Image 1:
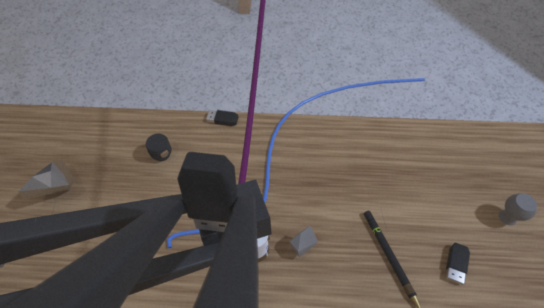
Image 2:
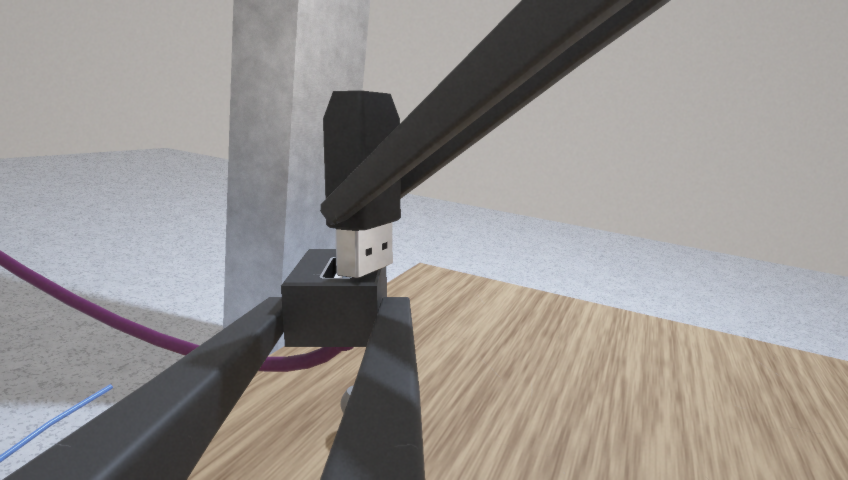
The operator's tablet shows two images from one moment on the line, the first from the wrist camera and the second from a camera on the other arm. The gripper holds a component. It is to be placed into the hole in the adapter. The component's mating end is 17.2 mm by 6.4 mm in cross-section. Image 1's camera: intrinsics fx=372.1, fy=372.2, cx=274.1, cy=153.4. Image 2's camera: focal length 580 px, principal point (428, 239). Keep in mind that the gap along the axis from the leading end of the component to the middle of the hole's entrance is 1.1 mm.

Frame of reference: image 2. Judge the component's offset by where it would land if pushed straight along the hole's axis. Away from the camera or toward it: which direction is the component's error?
Toward the camera.
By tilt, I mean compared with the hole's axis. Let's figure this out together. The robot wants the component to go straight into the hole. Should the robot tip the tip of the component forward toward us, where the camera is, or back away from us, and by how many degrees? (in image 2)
Back away from us, 3.2 degrees.
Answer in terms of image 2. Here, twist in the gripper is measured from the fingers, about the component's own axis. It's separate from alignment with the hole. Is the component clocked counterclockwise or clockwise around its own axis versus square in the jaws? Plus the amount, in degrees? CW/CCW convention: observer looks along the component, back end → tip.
6.5 degrees clockwise
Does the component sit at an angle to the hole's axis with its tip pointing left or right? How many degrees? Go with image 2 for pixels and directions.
0.6 degrees left
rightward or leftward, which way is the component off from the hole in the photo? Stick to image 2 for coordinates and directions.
rightward
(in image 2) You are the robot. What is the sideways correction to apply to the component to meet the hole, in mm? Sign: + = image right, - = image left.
-6 mm
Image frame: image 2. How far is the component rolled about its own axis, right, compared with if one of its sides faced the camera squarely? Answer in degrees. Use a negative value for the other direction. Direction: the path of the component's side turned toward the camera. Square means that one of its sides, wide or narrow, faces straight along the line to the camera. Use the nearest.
-31.4
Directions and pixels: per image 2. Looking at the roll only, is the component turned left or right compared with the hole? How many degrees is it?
25.2 degrees left
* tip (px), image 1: (216, 224)
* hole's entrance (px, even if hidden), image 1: (224, 209)
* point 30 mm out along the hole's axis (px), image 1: (214, 168)
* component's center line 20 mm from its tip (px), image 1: (211, 198)
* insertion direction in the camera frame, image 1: [0.03, 0.65, 0.76]
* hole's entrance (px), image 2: (341, 267)
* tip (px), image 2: (365, 269)
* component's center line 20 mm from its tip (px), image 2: (364, 187)
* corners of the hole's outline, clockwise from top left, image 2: (333, 257), (359, 257), (350, 278), (321, 278)
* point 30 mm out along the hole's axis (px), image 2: (336, 148)
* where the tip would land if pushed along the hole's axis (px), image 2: (366, 273)
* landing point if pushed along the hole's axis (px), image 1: (216, 226)
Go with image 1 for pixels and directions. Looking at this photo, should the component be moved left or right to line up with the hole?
It should be moved right.
